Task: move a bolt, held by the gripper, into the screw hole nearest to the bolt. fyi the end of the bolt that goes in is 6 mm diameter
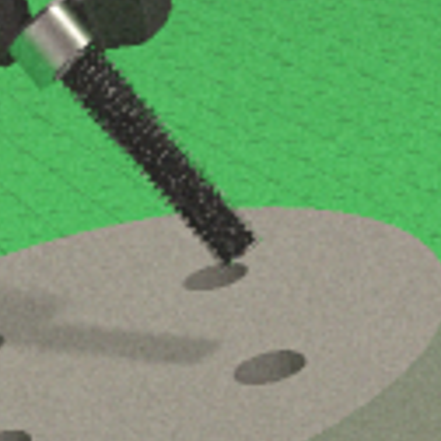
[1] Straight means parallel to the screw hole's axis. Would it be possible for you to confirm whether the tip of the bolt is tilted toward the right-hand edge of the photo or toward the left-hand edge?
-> It is tilted toward the right-hand edge.
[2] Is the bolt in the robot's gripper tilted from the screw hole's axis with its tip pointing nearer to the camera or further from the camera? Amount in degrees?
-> nearer, 20 deg
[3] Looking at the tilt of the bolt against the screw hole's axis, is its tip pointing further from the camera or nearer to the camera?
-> nearer
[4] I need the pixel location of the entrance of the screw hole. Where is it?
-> (269, 367)
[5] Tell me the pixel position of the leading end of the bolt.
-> (243, 255)
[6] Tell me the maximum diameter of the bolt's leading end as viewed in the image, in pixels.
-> 60 px
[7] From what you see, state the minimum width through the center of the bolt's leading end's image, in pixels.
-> 1 px
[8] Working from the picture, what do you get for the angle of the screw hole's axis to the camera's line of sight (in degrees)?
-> 67 deg
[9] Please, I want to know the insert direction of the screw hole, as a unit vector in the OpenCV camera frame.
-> [0.27, 0.94, 0.22]
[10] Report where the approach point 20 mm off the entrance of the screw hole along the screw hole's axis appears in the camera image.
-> (219, 178)
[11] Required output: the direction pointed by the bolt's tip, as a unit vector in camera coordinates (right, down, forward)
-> [0.64, 0.76, -0.16]
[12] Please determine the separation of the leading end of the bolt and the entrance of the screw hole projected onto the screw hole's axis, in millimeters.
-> 12 mm
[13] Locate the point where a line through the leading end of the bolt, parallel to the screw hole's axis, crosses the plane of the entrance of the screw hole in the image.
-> (271, 364)
